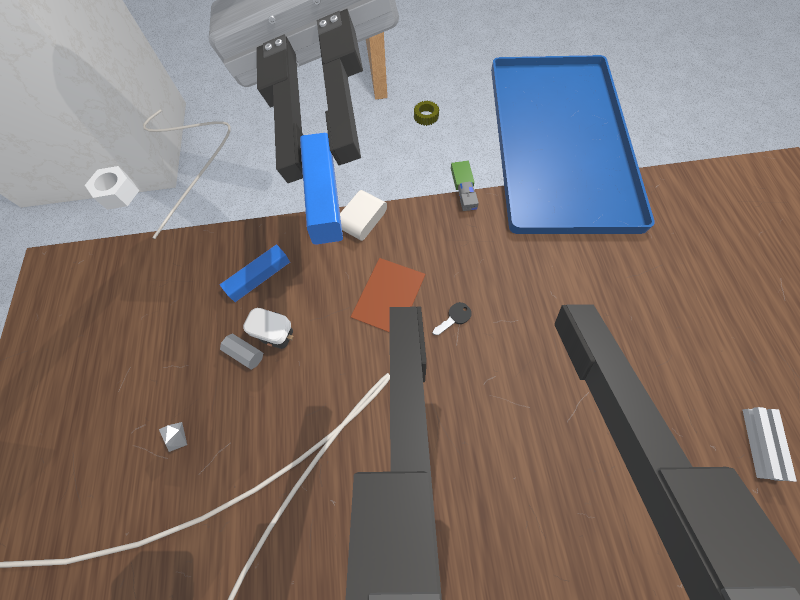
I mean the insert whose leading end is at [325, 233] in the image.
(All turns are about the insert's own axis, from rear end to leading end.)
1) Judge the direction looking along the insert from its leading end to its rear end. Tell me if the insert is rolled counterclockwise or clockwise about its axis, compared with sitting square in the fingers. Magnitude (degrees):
15° clockwise

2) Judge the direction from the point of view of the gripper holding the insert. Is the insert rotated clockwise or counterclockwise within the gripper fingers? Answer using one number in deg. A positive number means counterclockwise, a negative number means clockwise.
15
